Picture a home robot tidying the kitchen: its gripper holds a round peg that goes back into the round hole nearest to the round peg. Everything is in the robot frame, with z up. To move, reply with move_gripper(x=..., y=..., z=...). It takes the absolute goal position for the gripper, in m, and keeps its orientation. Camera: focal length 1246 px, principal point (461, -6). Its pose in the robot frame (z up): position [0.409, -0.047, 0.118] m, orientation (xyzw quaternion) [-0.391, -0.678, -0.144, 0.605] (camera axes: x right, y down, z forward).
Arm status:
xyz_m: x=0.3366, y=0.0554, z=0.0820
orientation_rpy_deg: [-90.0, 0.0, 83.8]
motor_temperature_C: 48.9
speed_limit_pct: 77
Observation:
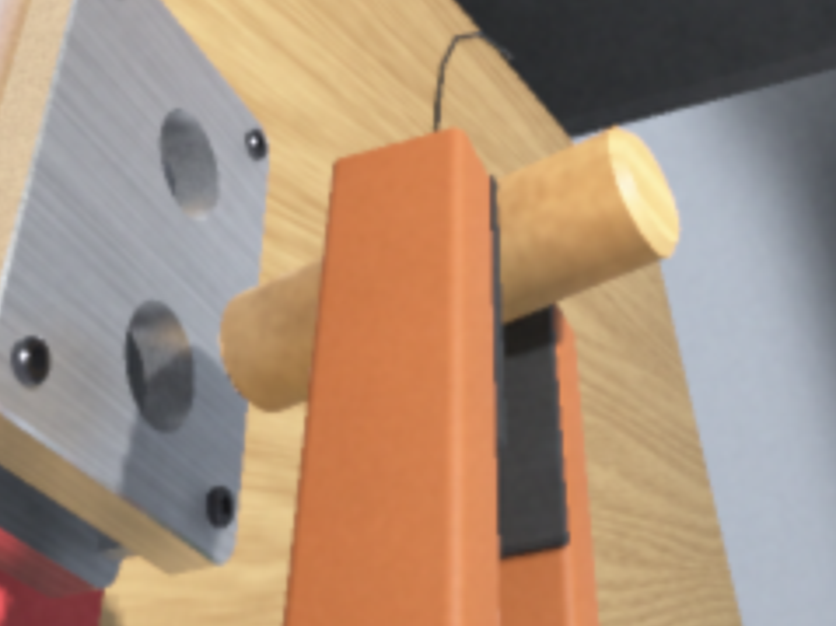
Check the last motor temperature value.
48.9 C

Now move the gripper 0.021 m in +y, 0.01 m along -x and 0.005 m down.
move_gripper(x=0.3266, y=0.0764, z=0.0770)
